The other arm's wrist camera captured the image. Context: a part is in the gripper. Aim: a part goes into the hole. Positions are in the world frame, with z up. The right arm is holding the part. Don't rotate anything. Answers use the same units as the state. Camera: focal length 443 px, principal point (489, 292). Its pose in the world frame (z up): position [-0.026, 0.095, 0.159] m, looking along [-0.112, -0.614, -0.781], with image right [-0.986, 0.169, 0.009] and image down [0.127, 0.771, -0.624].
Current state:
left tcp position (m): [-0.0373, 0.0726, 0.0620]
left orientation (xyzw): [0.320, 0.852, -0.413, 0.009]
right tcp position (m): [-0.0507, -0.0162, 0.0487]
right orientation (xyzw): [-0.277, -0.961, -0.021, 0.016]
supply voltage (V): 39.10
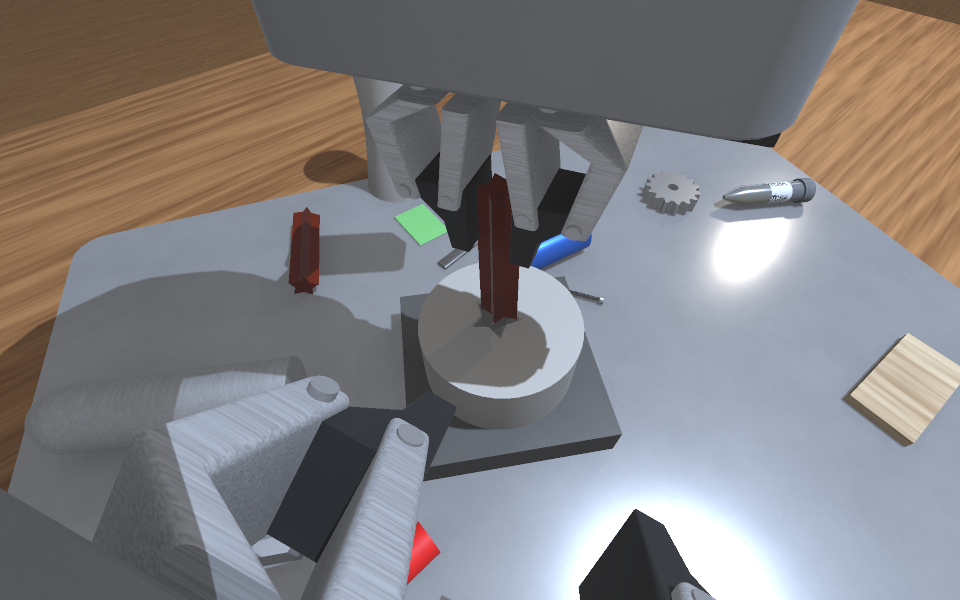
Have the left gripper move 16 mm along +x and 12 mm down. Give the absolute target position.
[-0.0213, 0.0726, 0.0500]

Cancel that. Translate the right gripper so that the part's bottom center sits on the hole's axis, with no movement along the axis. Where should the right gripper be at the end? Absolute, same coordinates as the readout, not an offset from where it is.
[-0.0486, -0.0180, 0.0487]
